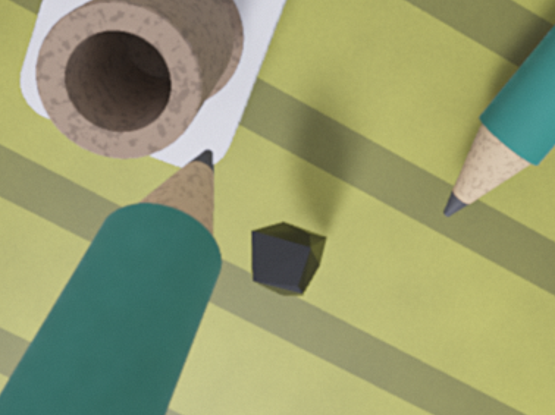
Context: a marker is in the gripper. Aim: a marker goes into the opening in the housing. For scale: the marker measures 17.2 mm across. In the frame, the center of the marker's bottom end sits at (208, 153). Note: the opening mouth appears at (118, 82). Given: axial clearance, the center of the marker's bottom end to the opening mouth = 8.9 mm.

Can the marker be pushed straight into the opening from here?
Not yet. Swing the marker's rear end 7 deg to the right and 15 deg toward the top of the picture, pivoting on its leading end. Move the marker 16.2 mm to the left and 9.4 mm toward the top of the picture. Then push it straight in.
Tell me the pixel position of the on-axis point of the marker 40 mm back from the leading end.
(111, 352)
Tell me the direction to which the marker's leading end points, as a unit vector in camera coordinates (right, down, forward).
[0.11, -0.50, 0.86]
